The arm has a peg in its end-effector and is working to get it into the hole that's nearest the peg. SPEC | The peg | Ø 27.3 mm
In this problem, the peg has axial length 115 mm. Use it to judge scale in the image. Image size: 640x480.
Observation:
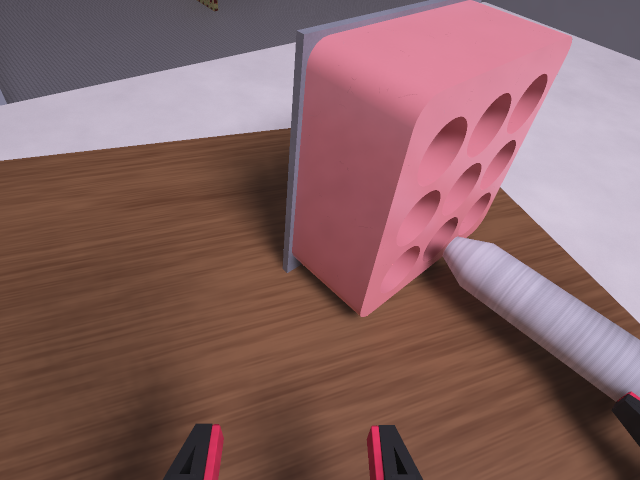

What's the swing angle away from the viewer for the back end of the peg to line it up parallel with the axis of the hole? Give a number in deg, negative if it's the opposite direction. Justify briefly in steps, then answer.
If it were straight, the peg would be seen about 76° from end-on
It's seen about 76° from end-on
Its back end leans 76 - 76 = 0°
Final answer: 0
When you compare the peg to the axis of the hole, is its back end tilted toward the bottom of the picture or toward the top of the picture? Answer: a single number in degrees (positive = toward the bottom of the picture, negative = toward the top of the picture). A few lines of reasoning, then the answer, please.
Leading end at (450, 246)
50 mm back along its center line: (536, 307)
If it were straight, that would be at (536, 307)
The difference has a component of 0.0 px toward the bottom of the picture
At about 2.14 px/mm, that's 0.0 / 2.14 = 0.0 mm
Its back end leans asin(0.0 / 50) = 0° that way
Final answer: 0
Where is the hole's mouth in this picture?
(440, 239)
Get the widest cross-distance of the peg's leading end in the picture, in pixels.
25 px
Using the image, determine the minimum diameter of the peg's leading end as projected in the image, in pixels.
6 px
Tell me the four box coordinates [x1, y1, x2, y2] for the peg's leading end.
[442, 236, 458, 256]
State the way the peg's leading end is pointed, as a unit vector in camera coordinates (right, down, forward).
[-0.68, -0.57, 0.47]
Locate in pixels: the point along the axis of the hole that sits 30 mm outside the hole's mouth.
(488, 273)
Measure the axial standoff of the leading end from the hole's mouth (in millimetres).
6.5 mm
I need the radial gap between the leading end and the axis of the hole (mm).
0.3 mm
